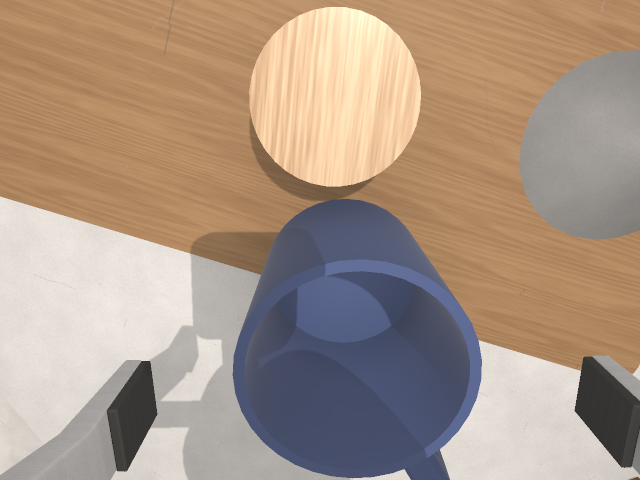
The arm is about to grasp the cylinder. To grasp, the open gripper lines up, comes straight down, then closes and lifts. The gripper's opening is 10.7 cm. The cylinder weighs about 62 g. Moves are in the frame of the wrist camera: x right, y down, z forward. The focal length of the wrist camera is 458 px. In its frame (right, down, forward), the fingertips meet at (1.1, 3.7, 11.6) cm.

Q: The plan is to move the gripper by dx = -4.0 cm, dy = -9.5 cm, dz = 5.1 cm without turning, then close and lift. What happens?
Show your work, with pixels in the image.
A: Open fingertips: (95, 82) and (388, 78)
Their height above the table: 3.0 cm
Way in: a finger hits the cylinder at (396, 54).
Answer: A finger hits the cylinder on the way in.
